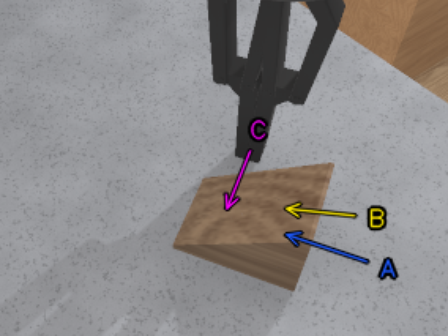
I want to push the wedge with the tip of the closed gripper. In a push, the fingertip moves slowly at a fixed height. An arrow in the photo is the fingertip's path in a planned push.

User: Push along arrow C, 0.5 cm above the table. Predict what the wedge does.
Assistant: It slides, and turns counterclockwise by about 25° (seen from above).
